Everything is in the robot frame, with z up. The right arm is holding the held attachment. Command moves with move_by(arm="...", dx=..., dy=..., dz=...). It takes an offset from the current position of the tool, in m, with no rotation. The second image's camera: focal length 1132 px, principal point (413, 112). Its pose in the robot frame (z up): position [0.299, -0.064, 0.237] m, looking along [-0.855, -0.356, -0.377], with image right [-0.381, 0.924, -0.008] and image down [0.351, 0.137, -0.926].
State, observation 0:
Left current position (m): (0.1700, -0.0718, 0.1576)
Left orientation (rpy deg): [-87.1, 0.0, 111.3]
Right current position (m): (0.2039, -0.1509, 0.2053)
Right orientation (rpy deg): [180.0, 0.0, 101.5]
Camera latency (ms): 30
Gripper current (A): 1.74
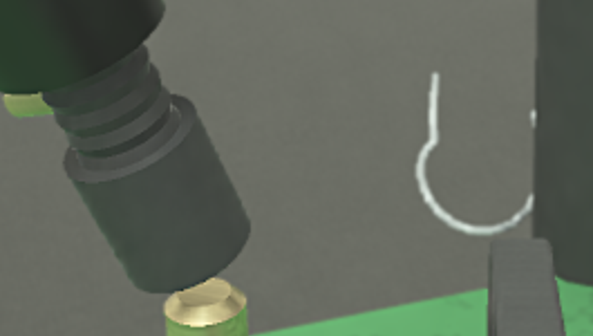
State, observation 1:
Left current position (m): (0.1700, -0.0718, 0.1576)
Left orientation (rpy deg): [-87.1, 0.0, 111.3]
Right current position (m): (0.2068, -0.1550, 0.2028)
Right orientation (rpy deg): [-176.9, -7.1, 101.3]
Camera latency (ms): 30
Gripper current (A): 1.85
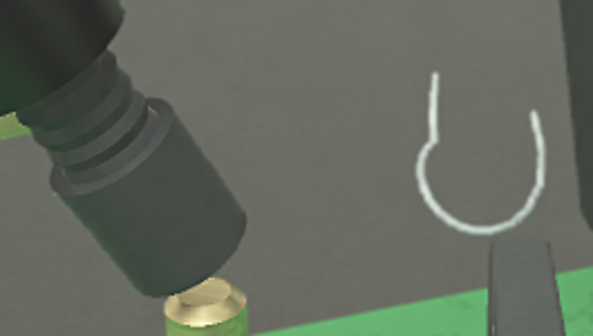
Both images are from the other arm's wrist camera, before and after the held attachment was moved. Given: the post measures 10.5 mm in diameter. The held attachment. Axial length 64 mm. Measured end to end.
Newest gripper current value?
1.85 A
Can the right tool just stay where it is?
move_by(arm="right", dx=0.0000, dy=0.0000, dz=0.0000)
